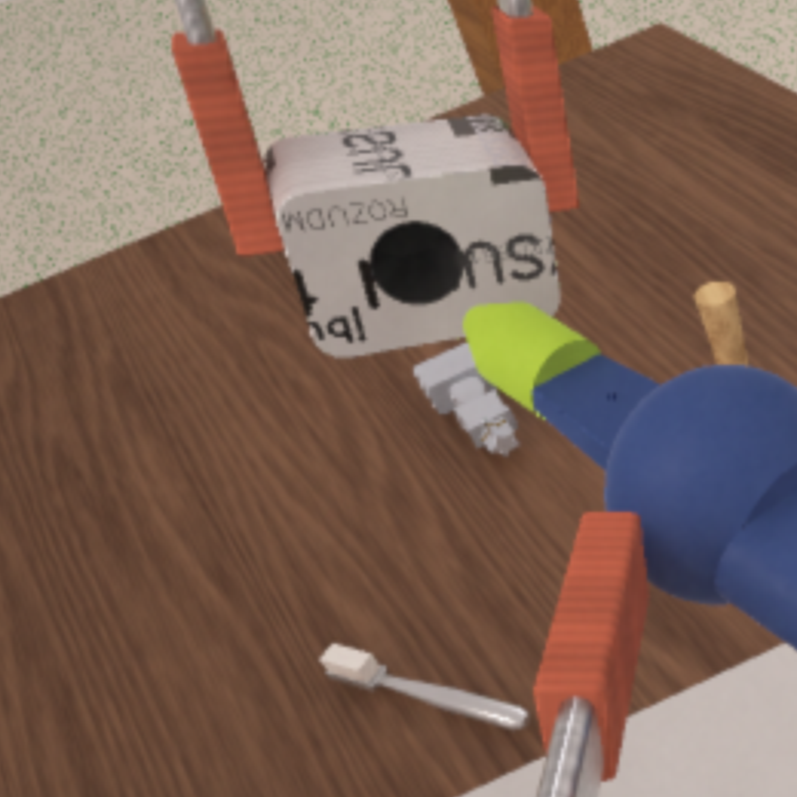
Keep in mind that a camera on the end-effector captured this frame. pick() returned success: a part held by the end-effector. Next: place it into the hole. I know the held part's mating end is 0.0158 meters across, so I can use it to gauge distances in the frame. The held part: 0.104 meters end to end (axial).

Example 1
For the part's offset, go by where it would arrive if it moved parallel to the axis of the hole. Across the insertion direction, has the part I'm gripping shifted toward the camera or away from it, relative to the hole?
It has shifted toward the camera.
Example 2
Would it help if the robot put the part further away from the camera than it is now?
Yes
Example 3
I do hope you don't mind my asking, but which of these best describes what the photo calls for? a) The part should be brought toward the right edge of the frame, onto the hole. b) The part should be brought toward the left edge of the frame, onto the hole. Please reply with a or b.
b
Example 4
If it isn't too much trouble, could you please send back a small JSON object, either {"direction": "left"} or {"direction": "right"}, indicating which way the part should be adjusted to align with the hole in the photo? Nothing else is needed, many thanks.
{"direction": "left"}
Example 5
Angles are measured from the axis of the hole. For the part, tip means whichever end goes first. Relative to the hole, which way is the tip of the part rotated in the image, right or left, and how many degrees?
Left, 24 degrees
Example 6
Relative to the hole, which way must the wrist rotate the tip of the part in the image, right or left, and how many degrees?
Right, 24 degrees
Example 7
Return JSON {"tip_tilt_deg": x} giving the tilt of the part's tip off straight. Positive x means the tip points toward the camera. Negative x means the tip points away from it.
{"tip_tilt_deg": 9}
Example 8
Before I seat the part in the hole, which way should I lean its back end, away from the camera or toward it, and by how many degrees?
Toward the camera, by 9 degrees.
